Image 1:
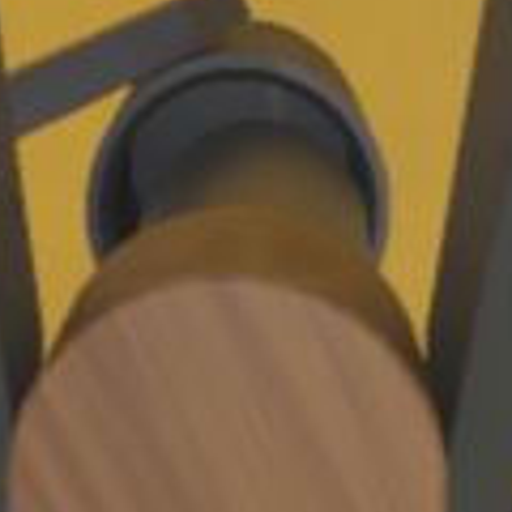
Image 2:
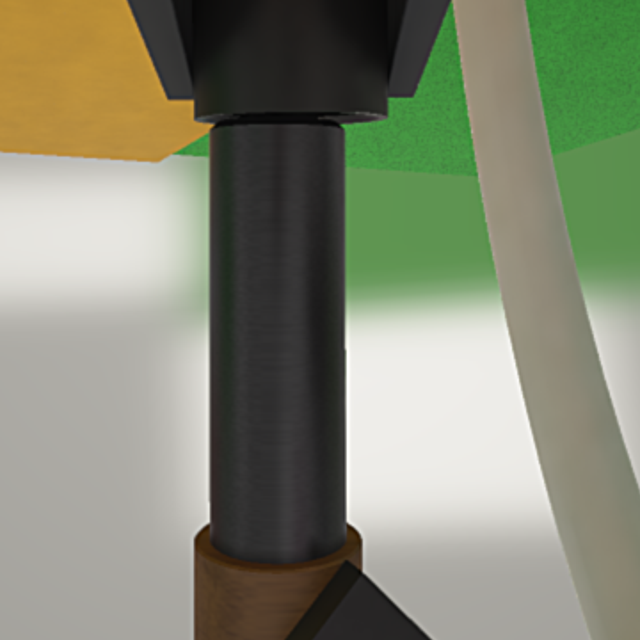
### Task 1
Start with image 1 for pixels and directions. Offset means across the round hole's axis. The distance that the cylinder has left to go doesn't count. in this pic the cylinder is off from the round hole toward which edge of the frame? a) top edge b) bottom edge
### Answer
b
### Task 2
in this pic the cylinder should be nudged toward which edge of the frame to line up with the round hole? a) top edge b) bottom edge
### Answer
a
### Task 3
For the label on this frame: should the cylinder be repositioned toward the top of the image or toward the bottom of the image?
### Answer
Top
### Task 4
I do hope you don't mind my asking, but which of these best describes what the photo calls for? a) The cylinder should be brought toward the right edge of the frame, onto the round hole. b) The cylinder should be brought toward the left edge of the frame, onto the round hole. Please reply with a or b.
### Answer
b
